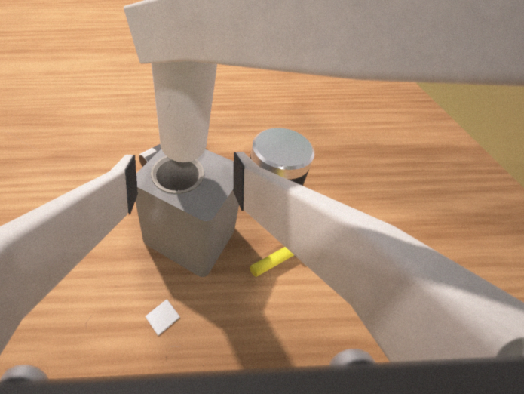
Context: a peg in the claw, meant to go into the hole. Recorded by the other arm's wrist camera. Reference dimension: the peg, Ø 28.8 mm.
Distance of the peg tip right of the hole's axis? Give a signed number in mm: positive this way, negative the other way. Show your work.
Lower end at (183, 143), hole at (177, 172)
Gap along the axis ≈ 25.1 mm
Pushed straight in, it lands at (184, 170)
Its miss has a component of 6.6 px right
Scale that way ≈ 1.48 px/mm
Offset = 6.6 / 1.48 = 4.5 mm
Final answer: +4.5

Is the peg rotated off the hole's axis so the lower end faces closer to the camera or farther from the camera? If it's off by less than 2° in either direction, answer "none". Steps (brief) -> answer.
Lower end at (183, 143)
50 mm back along its center line: (184, 89)
If it were straight, that would be at (182, 70)
The difference has a component of 15.0 px closer to the camera
At about 1.05 px/mm, that's 15.0 / 1.05 = 14.3 mm
Its rear end leans asin(14.3 / 50) = 17° that way, so its lower end points farther from the camera
Final answer: Farther
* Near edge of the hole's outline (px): (177, 188)
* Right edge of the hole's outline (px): (199, 171)
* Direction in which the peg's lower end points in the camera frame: [-0.04, 0.49, 0.87]
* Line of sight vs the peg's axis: 32°
